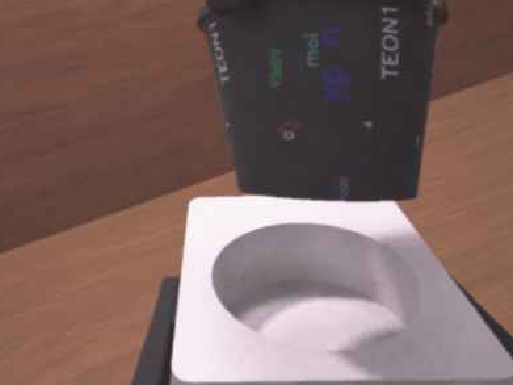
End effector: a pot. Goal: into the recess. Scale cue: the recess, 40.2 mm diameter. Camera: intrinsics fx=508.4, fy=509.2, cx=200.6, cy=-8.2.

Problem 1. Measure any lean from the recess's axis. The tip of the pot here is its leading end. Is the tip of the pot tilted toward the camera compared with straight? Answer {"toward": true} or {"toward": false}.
{"toward": true}
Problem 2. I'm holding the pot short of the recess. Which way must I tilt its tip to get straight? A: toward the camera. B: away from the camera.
B
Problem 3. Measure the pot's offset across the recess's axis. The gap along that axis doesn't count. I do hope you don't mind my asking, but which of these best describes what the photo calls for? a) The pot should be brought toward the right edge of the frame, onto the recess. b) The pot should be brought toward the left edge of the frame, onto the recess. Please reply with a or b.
b
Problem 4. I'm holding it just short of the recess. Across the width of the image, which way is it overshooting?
To the right.
